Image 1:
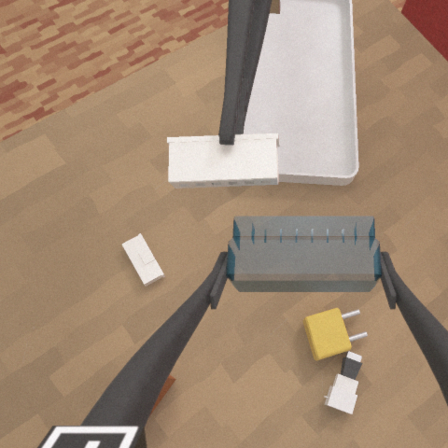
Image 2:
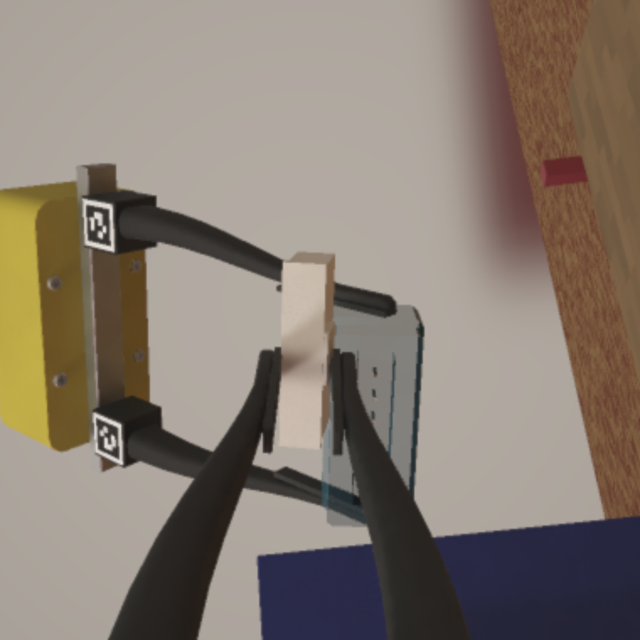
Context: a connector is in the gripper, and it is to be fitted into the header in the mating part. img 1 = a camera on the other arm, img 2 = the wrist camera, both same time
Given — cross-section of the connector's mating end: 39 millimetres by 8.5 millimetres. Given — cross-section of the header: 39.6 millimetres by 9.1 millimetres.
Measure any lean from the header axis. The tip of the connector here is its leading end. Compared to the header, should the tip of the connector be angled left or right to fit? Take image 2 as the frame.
Left.

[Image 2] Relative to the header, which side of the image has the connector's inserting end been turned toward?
Right

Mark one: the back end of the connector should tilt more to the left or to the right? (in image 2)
right

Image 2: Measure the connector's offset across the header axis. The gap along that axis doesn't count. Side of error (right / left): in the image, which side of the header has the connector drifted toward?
Left

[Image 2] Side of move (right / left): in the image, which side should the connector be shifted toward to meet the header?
Right

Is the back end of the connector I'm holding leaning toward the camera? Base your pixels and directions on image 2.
Yes.

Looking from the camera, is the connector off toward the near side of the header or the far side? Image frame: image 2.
Near side

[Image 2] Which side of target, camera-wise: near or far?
Near.
